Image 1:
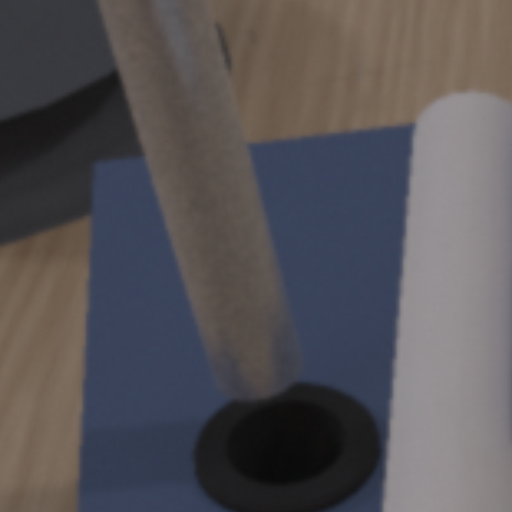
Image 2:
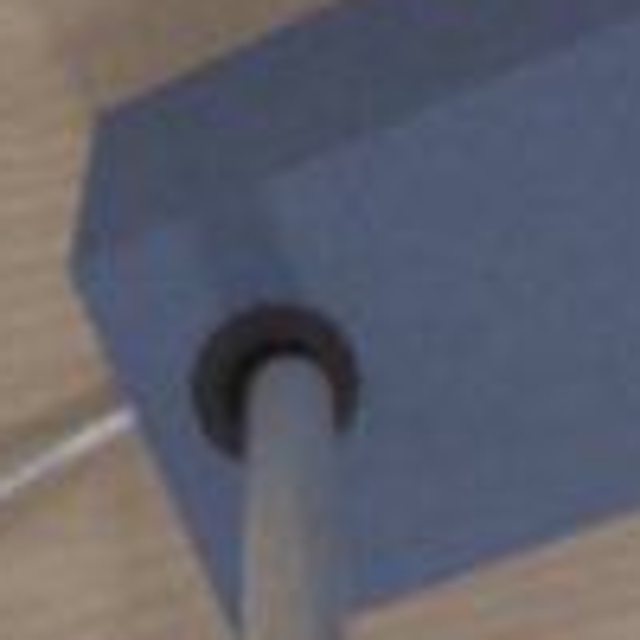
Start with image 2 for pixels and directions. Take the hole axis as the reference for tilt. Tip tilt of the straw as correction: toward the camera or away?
As correction, the tip should be tilted 6° toward the camera.
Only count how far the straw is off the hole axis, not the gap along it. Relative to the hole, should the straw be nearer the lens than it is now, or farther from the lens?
Farther
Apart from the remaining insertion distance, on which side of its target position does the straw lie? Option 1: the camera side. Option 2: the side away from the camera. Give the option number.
1
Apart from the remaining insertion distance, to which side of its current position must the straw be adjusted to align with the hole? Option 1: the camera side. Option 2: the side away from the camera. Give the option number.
2
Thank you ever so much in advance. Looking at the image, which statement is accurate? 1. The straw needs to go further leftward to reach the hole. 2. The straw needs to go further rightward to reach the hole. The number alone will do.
1
